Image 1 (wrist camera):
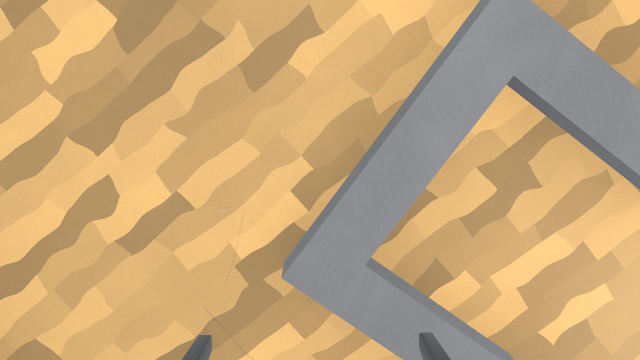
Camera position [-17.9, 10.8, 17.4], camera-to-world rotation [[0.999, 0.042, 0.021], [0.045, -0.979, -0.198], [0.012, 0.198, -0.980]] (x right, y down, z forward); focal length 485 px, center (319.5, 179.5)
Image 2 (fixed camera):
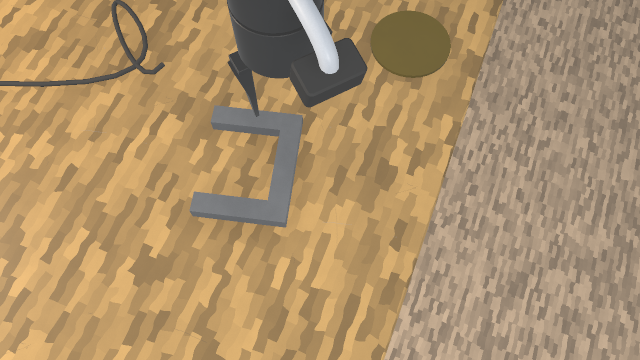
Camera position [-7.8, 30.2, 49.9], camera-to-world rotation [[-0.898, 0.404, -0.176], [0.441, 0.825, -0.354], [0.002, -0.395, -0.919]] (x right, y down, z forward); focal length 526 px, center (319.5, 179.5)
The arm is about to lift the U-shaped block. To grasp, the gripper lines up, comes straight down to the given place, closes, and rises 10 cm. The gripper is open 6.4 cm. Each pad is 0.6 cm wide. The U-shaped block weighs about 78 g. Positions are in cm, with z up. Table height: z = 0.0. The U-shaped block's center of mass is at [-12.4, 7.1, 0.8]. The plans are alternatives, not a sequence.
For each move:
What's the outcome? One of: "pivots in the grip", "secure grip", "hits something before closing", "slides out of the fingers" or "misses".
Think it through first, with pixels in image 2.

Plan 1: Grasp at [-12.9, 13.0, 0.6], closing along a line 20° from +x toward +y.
Open fingertips: [265, 234] and [310, 190]
Their height above the table: 0.6 cm
Way in: clear.
The fingers overlap it by 0.9 cm from their tips.
They meet a corner or a slope.
That's too steep for friction to hold.
Answer: slides out of the fingers

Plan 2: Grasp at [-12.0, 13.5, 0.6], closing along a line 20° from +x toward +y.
Open fingertips: [258, 242] and [304, 198]
Their height above the table: 0.6 cm
Way in: clear.
The fingers overlap it by 0.9 cm from their tips.
They meet a corner or a slope.
That's too steep for friction to hold.
Answer: slides out of the fingers
